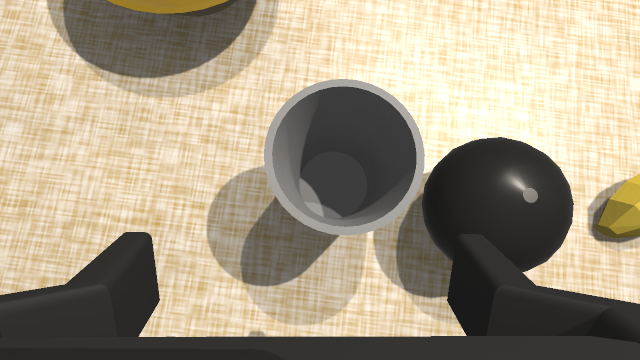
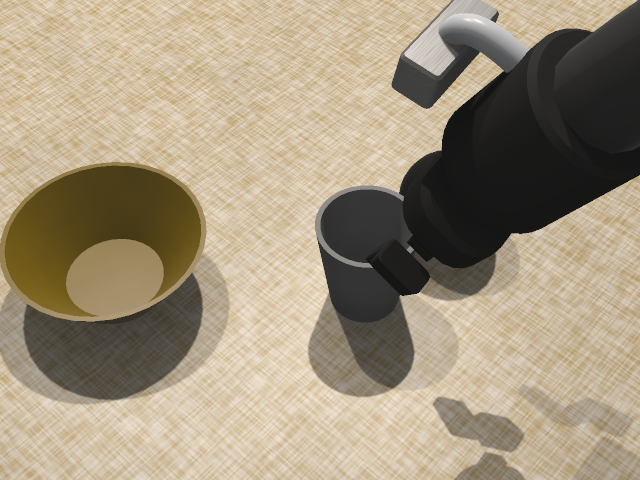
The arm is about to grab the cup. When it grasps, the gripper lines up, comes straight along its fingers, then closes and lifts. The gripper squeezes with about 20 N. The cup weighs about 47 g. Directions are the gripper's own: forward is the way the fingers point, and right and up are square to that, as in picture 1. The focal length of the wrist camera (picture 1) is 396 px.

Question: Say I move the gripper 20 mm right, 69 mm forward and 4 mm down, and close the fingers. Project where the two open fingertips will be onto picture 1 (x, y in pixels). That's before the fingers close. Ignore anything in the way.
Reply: [260, 192] and [440, 194]

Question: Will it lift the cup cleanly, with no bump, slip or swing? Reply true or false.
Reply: true
